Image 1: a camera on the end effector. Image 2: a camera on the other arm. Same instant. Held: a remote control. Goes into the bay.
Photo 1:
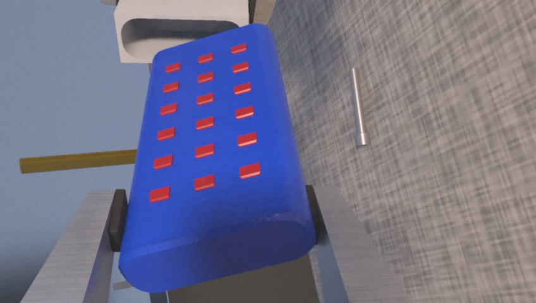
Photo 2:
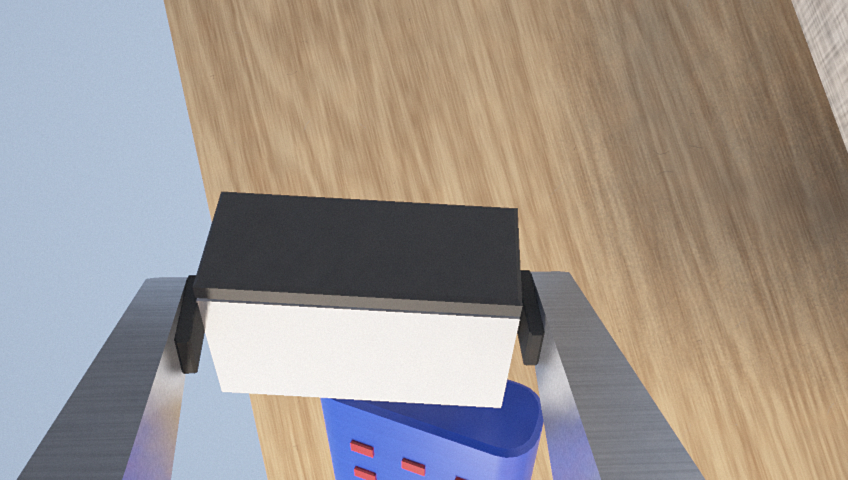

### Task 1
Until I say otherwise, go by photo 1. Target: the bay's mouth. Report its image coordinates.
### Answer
(183, 40)

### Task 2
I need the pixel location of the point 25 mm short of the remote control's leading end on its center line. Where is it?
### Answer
(214, 92)

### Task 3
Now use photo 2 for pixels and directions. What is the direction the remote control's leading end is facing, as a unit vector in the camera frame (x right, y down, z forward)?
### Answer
[0.00, -0.66, -0.75]

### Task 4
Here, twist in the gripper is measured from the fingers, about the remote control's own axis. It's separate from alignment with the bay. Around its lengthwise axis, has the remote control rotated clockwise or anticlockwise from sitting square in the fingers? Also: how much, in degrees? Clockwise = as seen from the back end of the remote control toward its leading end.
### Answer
18° anticlockwise

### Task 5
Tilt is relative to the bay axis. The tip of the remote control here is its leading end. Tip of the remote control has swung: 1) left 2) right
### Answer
1

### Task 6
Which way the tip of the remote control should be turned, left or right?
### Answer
It should be turned to the right.

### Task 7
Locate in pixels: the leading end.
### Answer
(428, 388)

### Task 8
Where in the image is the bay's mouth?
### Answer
(366, 351)

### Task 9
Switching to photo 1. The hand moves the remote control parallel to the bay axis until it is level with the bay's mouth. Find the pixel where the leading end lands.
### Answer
(214, 40)

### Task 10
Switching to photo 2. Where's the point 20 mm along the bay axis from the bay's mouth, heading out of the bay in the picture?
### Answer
(368, 406)

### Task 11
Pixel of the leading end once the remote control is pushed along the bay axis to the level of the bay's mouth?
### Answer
(431, 356)

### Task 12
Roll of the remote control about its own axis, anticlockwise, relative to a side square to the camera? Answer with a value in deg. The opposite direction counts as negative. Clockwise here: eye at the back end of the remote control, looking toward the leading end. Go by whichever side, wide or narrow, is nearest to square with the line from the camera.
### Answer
20

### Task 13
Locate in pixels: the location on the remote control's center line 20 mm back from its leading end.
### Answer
(428, 438)

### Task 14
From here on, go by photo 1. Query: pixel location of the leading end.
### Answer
(214, 55)

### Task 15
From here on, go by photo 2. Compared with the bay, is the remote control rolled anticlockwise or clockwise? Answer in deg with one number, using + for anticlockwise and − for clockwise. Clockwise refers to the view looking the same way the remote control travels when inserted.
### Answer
18

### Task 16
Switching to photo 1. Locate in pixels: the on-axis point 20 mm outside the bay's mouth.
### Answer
(179, 67)

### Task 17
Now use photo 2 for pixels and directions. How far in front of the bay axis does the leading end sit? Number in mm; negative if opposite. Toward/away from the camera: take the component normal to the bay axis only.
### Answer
0.8

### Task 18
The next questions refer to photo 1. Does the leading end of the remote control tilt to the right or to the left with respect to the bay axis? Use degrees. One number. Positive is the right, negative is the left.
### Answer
-2

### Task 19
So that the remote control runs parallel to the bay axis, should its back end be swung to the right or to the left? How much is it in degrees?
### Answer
2° left
